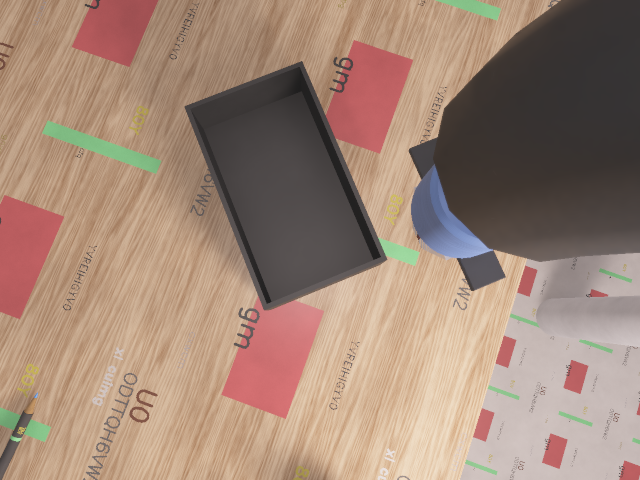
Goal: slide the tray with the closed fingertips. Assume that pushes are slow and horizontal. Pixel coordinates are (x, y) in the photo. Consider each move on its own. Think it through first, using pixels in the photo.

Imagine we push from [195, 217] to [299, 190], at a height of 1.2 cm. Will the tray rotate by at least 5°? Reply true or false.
Center of mass: [286, 190]
Looking along the push, its line passes 0.1 cm right of the center of mass.
That leaves almost no lever to turn it.
Answer: false

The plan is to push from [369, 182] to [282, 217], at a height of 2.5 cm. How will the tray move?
Center of mass: [286, 190]
Looking along the push, its line passes 2.2 cm left of the center of mass.
Pushing on the left turns it clockwise.
Answer: It slides, and turns clockwise by about 15° (seen from above).
